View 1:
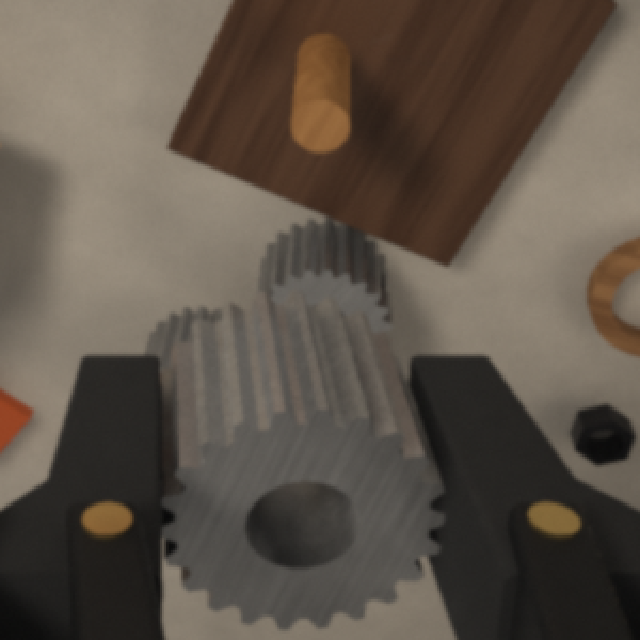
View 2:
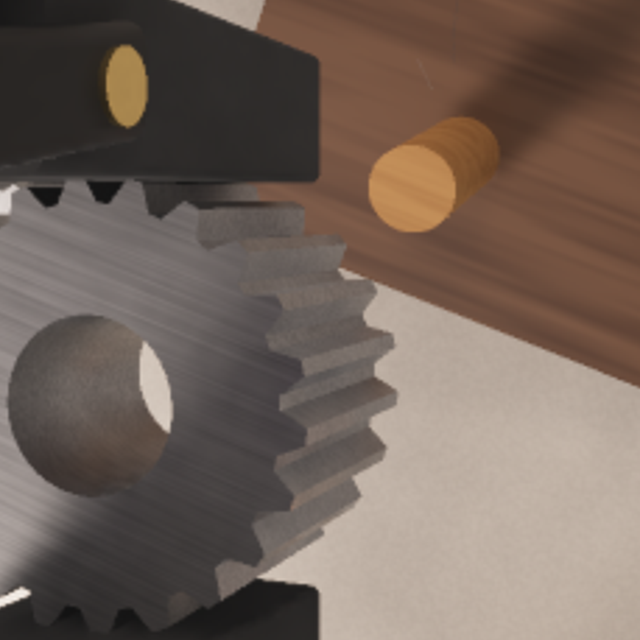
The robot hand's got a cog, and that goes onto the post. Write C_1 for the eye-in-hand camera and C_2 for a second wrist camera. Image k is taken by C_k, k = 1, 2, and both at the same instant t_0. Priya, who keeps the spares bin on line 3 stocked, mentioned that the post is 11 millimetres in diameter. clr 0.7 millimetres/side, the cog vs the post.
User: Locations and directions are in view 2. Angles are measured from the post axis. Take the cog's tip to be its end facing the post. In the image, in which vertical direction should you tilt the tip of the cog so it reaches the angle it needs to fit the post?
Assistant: Up
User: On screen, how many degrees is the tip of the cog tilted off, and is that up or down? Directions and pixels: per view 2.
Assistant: 9°, down
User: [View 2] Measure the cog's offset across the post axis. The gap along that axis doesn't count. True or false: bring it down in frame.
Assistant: False
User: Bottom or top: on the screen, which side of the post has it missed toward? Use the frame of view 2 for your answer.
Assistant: bottom
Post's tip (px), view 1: (320, 126)
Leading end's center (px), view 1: (280, 395)
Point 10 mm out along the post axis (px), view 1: (319, 150)
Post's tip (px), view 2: (411, 189)
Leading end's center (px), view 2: (209, 373)
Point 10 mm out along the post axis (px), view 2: (394, 201)
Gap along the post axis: 78.0 mm
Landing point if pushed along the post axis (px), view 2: (412, 216)
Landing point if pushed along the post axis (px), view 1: (302, 125)
